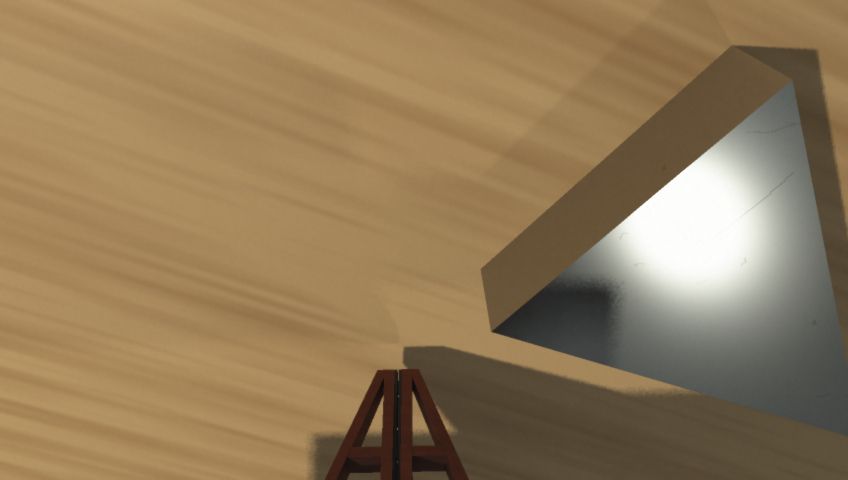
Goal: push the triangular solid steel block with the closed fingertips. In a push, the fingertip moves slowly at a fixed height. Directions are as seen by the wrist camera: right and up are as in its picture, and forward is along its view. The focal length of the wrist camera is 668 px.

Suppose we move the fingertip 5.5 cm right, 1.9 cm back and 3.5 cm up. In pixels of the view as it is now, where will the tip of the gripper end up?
(714, 196)

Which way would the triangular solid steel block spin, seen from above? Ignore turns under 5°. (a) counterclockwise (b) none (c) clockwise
c
